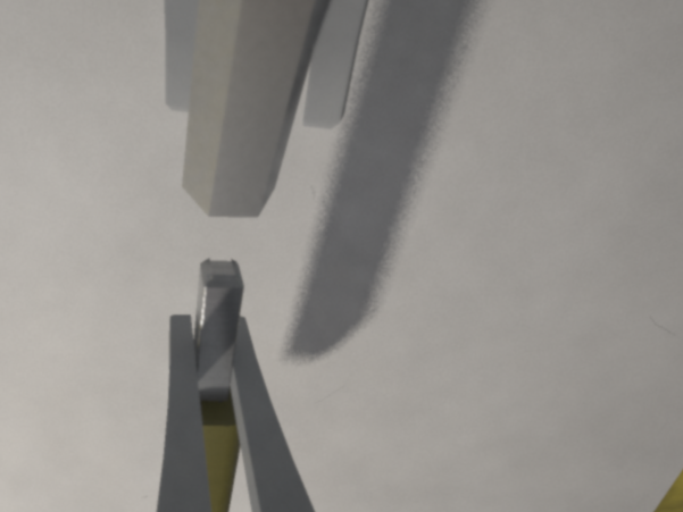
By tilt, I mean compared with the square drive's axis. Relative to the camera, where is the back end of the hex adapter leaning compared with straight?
Toward the camera
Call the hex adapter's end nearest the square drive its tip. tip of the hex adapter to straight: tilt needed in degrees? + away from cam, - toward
-15°
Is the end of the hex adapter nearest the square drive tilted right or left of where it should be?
left
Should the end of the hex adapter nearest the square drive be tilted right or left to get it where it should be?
right
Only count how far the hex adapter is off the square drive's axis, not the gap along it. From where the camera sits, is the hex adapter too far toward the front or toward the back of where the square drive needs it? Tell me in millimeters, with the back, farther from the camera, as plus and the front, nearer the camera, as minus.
+2.9 mm
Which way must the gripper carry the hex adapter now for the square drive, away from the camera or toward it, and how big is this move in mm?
Toward the camera, 2.9 mm.
